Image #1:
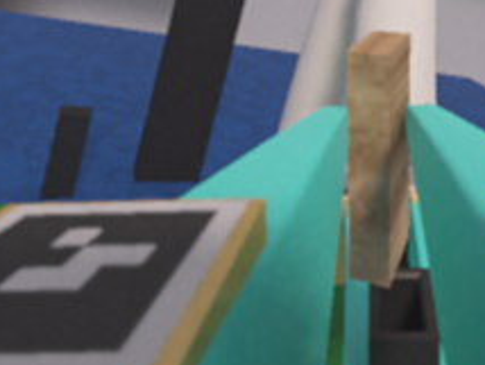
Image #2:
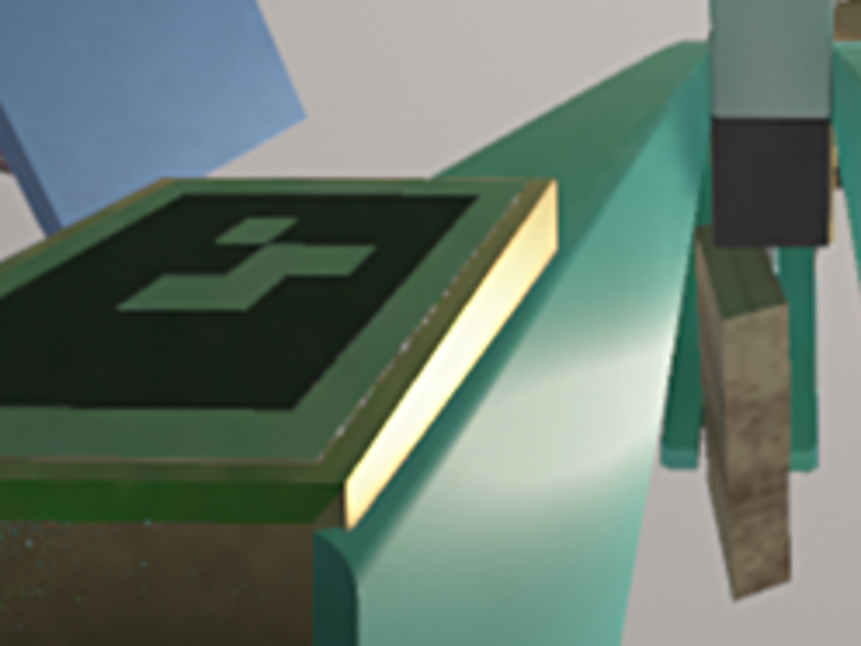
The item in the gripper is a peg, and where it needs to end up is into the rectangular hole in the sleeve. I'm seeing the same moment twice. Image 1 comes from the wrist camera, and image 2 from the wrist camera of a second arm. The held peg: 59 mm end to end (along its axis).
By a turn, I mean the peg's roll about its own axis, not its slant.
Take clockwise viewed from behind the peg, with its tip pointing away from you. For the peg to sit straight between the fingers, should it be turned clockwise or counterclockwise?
Counterclockwise
